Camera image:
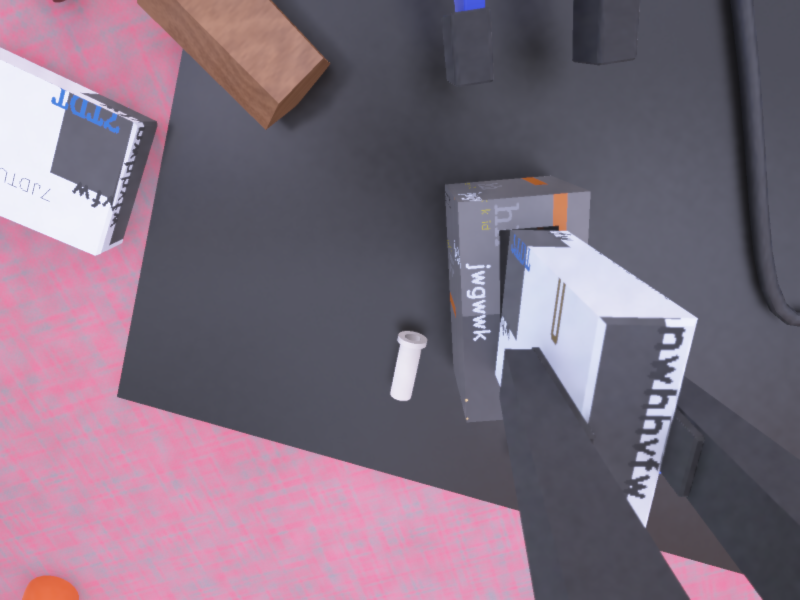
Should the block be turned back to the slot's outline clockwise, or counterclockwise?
counterclockwise
